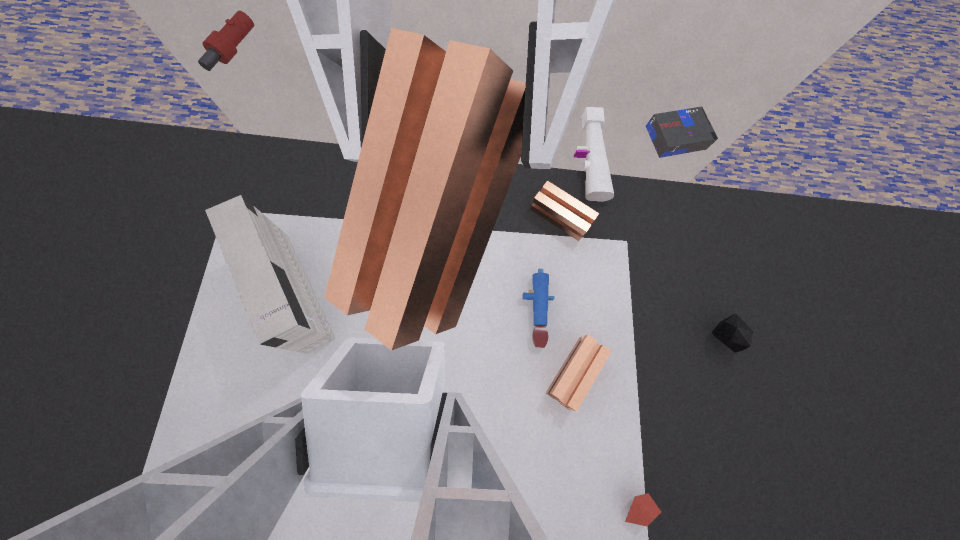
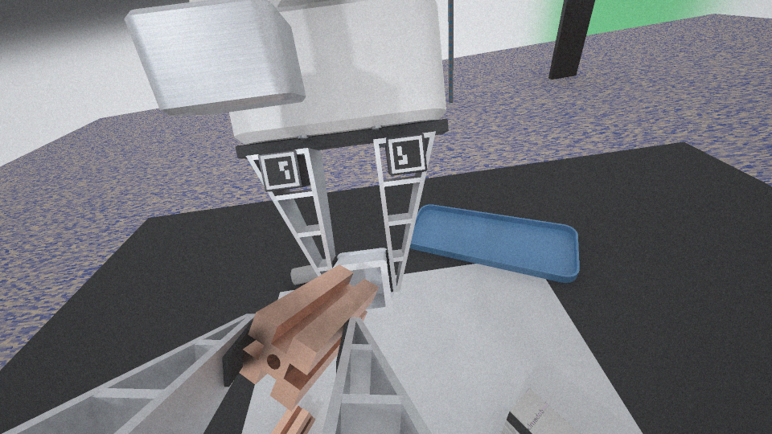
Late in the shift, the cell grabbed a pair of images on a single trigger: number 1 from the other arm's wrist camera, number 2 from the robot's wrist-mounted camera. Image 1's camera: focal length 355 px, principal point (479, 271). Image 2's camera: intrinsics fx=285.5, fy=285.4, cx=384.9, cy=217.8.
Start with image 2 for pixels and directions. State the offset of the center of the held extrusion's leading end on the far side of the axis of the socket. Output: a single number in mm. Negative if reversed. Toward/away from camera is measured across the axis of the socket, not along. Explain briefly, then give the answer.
Image 2: tip at (350, 295), socket at (362, 289)
Image 1: tip at (393, 313), socket at (382, 365)
Let g be the gap along the axis, d the offset away from image 2's camera, and s the offset to the right in image 2
s ≈ -4.8 mm
In image 2 it looks 3.3 mm out along the axis: 0.34 g + 0.94 d + 0.05 s = 3.3
In image 1 it looks 10.6 mm out along the axis: 0.86 g + 0.39 d + 0.32 s = 10.6
Solving: g = 14.8 mm, d = -1.6 mm
Answer: -1.6
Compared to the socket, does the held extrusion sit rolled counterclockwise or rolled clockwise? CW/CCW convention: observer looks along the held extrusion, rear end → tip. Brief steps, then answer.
Across its tip, its midline runs from (331, 283) to (370, 306)
Matched to the socket, that would run from (329, 295) to (371, 294)
So it's rolled about 32° clockwise
Answer: clockwise
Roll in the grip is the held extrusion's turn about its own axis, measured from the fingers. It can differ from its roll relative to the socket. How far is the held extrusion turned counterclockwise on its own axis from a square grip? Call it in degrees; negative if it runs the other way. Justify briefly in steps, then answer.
Across its tip, its midline runs from (331, 283) to (370, 306)
Square in the fingers, that would run from (329, 291) to (371, 298)
So it's rolled about 22° clockwise
Answer: -22
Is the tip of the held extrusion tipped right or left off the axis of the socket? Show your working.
Tip at (350, 295)
30 mm back along its center line: (313, 327)
If it were straight, that would be at (339, 327)
The difference has a component of 26.2 px left
At about 3.02 px/mm, that's 26.2 / 3.02 = 8.7 mm
Its rear end leans asin(8.7 / 30) = 17° that way, so its tip points right
Answer: right
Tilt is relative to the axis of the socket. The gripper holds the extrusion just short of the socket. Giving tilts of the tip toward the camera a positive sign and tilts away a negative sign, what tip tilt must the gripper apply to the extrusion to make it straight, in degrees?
-6°
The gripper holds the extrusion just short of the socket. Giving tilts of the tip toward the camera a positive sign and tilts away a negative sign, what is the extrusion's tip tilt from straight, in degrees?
+6°
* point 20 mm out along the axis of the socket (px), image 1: (379, 284)
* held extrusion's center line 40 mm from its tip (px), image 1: (454, 123)
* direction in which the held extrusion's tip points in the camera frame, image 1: [-0.34, 0.89, 0.29]
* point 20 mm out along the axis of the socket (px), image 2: (359, 305)
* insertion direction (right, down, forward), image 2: [-0.01, -0.09, 1.00]
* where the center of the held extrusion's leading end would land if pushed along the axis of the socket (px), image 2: (353, 284)
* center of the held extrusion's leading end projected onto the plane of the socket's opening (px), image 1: (395, 374)
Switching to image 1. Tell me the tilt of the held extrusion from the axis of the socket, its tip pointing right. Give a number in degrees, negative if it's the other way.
-17
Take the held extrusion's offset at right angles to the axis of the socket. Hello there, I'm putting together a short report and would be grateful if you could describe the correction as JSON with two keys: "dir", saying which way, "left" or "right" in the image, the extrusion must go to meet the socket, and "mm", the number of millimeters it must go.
{"dir": "left", "mm": 2.8}
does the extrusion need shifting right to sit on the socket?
no
